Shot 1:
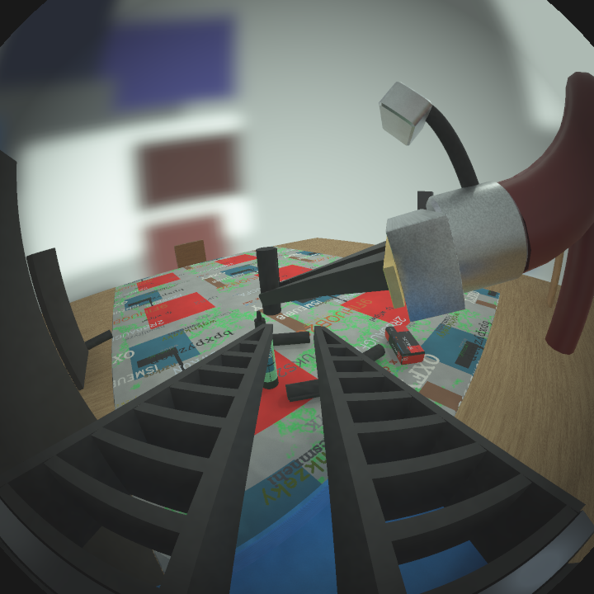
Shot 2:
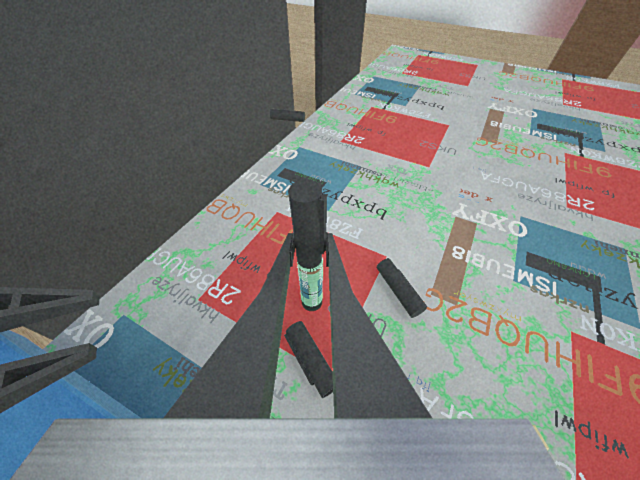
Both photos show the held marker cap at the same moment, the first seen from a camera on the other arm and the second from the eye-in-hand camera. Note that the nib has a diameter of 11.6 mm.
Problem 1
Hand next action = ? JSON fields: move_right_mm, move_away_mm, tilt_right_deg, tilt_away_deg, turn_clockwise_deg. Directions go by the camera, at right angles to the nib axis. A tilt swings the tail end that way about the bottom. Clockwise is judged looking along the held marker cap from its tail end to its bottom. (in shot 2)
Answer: {"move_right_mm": 0.4, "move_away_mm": 14.5, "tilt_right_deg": 0, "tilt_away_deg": 0, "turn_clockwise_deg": 0}
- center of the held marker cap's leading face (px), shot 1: (272, 311)
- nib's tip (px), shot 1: (258, 311)
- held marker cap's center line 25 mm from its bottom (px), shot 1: (269, 285)
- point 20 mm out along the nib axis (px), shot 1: (255, 291)
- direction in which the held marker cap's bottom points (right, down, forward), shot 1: [0.06, 0.92, 0.38]
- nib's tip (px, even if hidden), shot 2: (309, 242)
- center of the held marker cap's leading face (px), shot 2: (309, 258)
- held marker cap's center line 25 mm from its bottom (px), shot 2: (307, 233)
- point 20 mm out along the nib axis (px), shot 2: (308, 222)
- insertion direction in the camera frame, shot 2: [0.00, 0.63, 0.78]
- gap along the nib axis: 1 mm
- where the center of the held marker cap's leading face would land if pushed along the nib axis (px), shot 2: (309, 259)
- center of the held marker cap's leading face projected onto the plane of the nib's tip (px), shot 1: (272, 312)
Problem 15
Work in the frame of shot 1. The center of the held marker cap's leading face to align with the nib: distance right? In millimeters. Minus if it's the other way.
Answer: -13
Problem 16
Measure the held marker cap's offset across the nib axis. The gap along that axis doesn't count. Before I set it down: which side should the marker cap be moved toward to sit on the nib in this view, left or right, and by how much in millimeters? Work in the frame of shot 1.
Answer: Left, 13 millimeters
